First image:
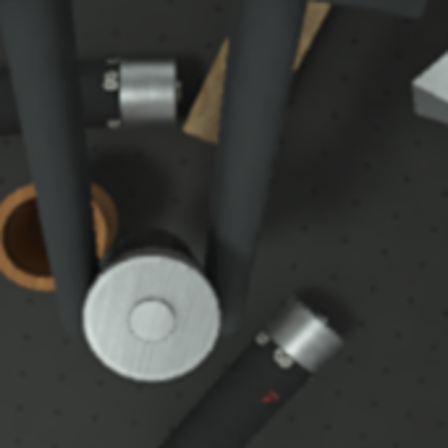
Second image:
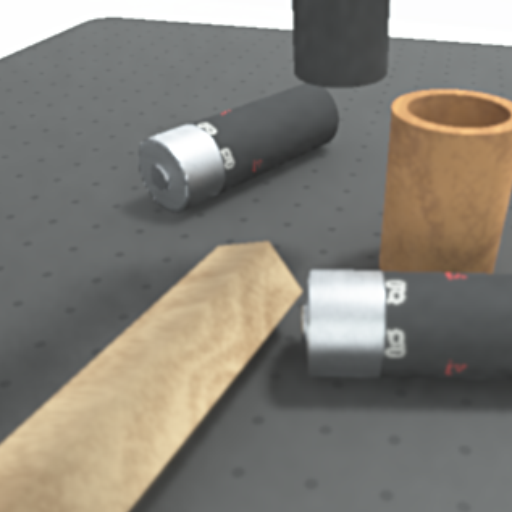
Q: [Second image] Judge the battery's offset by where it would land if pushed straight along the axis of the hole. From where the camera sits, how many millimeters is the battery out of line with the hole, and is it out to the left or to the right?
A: 26.7 mm, to the left

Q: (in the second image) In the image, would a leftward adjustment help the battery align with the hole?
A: No

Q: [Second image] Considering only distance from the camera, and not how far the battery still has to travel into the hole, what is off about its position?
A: It is too far from the camera

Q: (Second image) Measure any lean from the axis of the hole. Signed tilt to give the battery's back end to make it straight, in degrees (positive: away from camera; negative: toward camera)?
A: +2°

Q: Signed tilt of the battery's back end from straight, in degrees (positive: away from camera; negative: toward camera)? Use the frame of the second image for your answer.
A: -2°
